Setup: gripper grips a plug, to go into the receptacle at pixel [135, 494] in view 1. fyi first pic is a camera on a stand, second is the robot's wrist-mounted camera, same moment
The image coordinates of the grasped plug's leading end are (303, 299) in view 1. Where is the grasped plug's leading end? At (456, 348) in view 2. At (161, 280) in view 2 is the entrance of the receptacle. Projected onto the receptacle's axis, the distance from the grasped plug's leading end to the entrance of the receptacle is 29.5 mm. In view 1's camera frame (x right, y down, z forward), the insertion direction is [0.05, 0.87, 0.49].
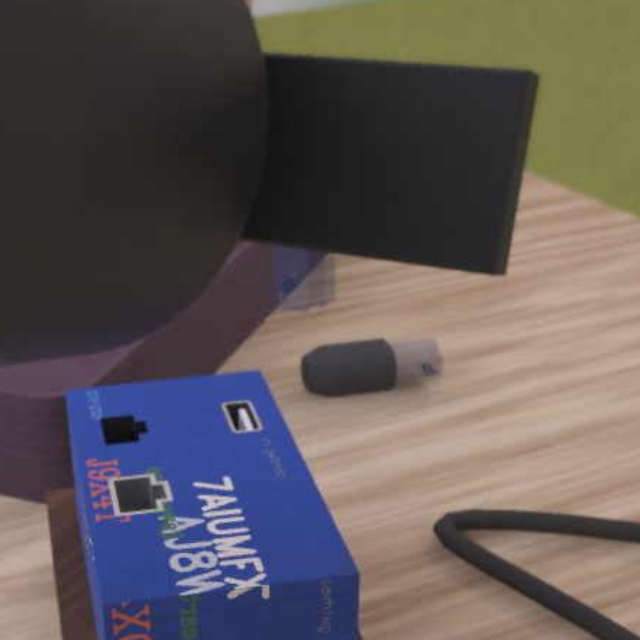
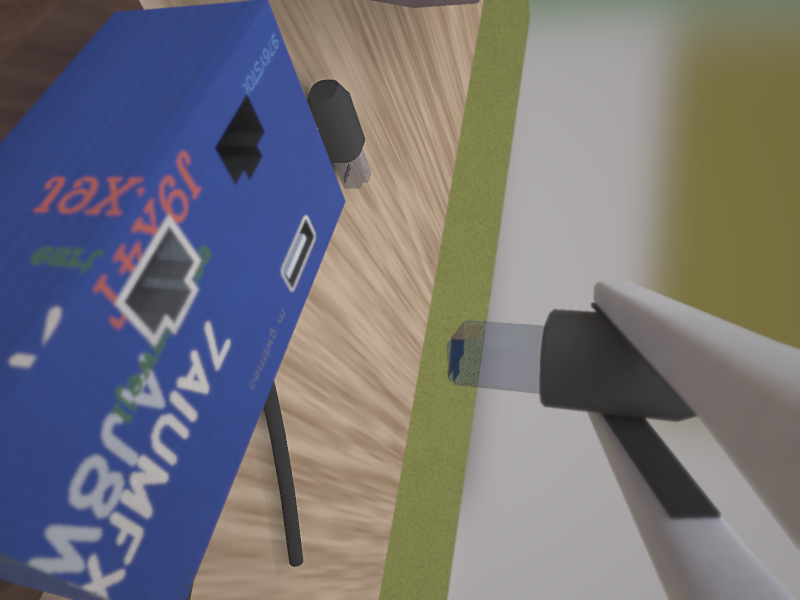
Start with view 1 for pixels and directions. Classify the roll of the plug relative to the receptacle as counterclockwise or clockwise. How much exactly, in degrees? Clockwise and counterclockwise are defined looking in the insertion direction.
Clockwise, 37 degrees
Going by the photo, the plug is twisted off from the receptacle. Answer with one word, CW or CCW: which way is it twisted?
CW
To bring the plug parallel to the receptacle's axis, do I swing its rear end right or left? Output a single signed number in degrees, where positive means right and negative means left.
+1
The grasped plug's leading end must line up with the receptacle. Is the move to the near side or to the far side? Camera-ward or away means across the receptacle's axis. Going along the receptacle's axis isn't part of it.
Near side
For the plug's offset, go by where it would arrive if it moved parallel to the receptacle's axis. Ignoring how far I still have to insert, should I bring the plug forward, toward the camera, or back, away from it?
I should bring it forward.
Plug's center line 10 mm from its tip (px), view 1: (303, 250)
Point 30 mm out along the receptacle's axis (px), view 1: (125, 350)
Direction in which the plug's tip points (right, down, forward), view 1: [0.07, 0.87, 0.50]
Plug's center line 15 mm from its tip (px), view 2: (546, 356)
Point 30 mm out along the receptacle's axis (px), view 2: (385, 296)
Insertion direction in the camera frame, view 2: [-0.95, -0.07, 0.31]
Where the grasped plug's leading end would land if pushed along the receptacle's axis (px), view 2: (299, 333)
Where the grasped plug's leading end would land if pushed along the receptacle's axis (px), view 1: (302, 434)
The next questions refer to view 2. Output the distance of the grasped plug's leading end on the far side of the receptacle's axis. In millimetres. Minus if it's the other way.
+39
